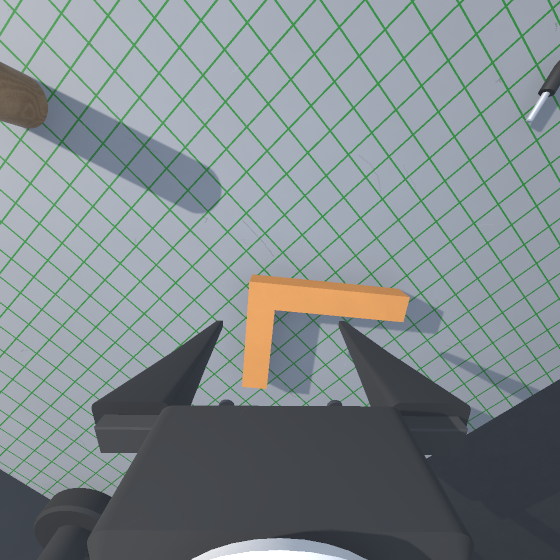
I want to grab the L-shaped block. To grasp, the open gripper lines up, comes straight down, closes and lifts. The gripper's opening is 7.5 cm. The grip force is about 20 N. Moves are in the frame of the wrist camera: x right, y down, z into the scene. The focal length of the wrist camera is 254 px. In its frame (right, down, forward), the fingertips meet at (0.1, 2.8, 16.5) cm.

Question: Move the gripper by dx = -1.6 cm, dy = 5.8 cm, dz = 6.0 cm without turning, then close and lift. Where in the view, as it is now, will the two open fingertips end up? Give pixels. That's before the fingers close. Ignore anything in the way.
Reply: (219, 377) and (304, 377)

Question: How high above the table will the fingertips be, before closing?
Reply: 1.0 cm

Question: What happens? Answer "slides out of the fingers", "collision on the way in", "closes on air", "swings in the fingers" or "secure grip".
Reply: secure grip

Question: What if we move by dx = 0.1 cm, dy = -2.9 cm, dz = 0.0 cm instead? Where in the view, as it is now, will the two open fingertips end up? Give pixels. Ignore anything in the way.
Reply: (224, 278) and (339, 278)

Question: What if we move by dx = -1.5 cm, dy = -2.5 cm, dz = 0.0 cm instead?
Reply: (200, 285) and (316, 285)

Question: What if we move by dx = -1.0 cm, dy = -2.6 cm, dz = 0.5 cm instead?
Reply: (210, 283) and (322, 283)

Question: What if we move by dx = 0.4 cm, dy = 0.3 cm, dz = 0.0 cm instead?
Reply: (228, 327) and (344, 328)

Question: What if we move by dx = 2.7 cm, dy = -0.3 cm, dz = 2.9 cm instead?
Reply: (266, 313) and (364, 313)

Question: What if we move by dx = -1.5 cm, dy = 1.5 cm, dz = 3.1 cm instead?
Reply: (213, 335) and (310, 335)

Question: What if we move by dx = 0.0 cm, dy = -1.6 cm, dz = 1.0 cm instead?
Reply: (226, 298) and (335, 298)
